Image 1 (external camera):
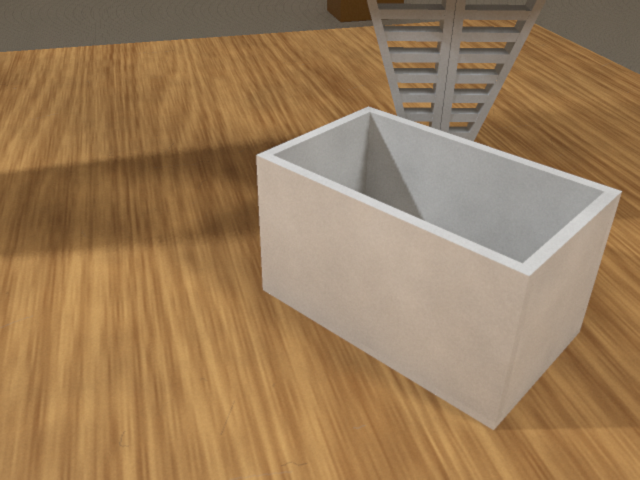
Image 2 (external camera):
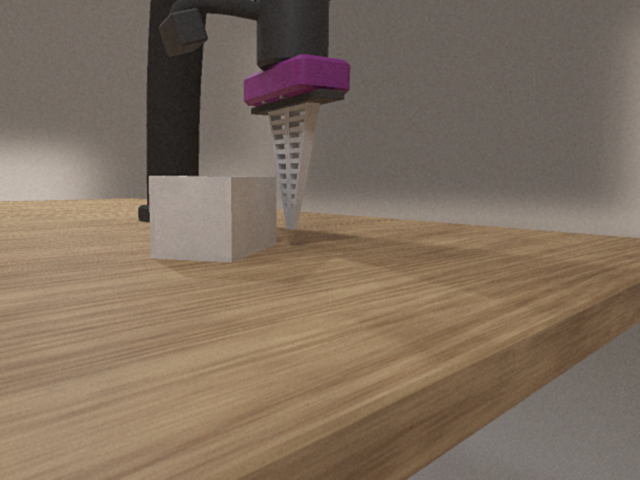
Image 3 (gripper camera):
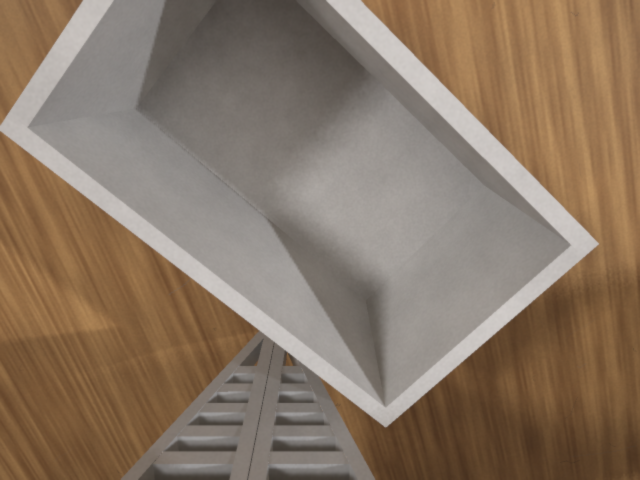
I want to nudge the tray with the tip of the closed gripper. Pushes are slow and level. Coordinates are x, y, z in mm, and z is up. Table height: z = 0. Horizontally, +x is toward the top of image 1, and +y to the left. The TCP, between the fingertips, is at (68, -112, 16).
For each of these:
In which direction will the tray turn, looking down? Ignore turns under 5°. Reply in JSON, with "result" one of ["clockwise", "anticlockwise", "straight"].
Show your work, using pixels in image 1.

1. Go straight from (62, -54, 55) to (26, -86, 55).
Center of mass: (421, 257)
Path: (299, 121) to (385, 162)
The line of the push goes through the center of mass.
That leaves almost no lever to turn it.
Answer: {"result": "straight"}
